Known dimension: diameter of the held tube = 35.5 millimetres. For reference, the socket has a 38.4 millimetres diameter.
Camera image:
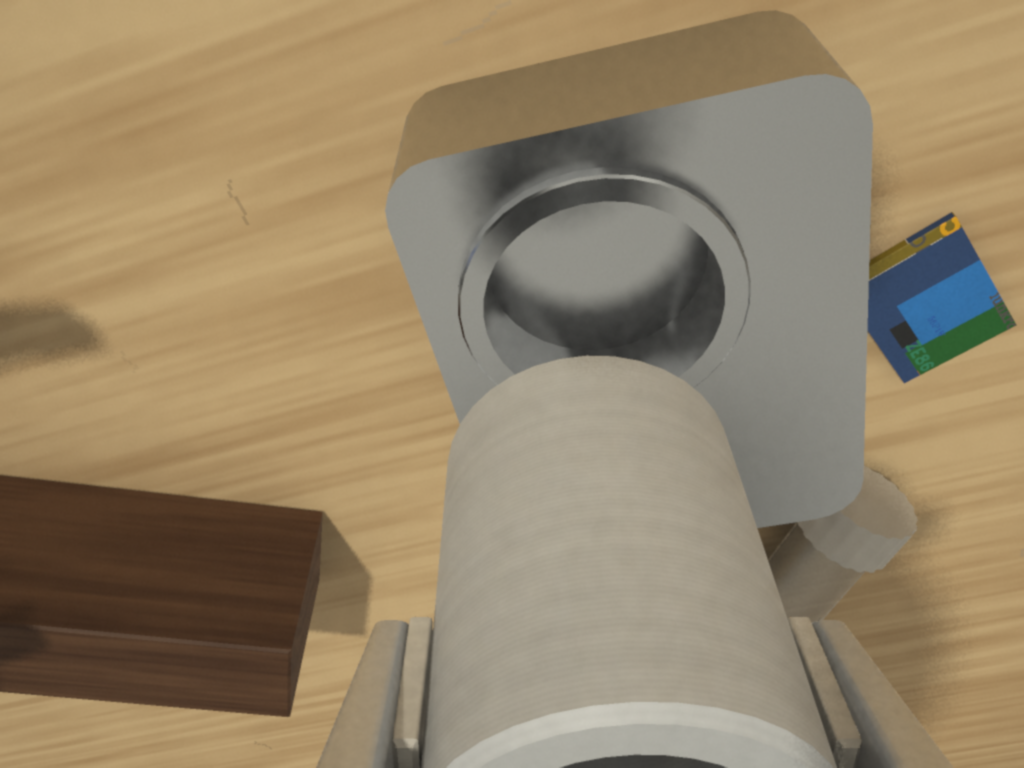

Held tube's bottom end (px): (587, 473)
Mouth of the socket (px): (603, 310)
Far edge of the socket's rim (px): (613, 401)
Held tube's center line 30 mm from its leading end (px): (610, 673)
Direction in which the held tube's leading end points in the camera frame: [0.00, -0.57, 0.82]
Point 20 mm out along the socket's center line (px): (615, 390)
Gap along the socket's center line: 37 mm
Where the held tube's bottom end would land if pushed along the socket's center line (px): (572, 310)
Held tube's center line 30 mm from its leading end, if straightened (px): (607, 686)
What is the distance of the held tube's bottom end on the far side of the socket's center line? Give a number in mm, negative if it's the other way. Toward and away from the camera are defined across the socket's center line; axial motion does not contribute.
-1
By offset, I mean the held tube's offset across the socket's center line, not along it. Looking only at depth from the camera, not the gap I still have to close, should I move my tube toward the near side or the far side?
Toward the far side.
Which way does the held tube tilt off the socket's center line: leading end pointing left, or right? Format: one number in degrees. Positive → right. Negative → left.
-1
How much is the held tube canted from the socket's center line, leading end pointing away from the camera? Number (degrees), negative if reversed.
4
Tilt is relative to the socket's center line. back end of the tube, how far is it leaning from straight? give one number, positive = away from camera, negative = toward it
-4°
